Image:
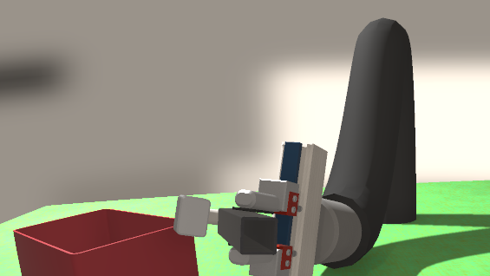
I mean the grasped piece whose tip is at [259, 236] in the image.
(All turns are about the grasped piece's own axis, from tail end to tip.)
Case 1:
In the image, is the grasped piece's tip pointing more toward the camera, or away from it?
Toward
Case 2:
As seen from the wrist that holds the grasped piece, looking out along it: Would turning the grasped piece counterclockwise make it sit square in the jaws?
Yes
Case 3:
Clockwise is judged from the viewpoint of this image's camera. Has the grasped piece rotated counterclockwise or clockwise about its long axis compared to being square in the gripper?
Counterclockwise
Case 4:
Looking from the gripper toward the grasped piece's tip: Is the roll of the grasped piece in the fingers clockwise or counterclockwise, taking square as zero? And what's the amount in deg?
Clockwise, 5°
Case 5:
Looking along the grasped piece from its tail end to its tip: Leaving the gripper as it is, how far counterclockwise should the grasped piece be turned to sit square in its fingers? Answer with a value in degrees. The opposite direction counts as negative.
5
